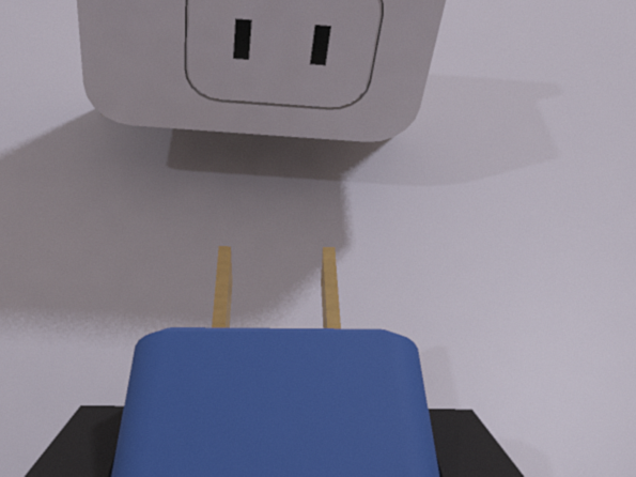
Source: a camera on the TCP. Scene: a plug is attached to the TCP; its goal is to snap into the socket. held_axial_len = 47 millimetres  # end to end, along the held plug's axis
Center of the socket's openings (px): [281, 42]
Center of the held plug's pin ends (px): [276, 262]
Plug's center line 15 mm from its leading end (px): [276, 361]
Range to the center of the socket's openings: 13.0 cm
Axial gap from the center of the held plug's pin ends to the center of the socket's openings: 4.29 cm
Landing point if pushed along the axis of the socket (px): [277, 76]
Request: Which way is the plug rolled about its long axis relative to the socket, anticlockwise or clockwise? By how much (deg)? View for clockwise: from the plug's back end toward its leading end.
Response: 5 degrees anticlockwise
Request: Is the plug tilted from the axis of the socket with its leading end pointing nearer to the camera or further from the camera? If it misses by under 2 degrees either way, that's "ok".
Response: ok
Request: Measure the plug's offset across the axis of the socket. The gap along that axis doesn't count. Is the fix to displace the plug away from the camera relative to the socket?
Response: No
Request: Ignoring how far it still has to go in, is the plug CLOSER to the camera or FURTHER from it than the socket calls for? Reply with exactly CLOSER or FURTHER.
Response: FURTHER
